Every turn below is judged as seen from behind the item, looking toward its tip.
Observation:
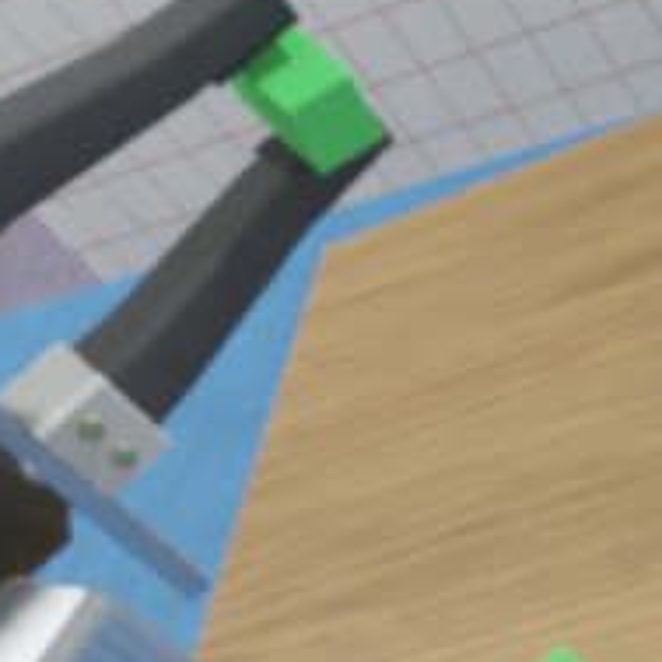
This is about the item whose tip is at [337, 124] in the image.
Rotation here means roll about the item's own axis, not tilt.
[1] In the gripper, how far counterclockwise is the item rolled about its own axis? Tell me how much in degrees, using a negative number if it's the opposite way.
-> 8
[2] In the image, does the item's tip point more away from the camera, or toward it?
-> toward
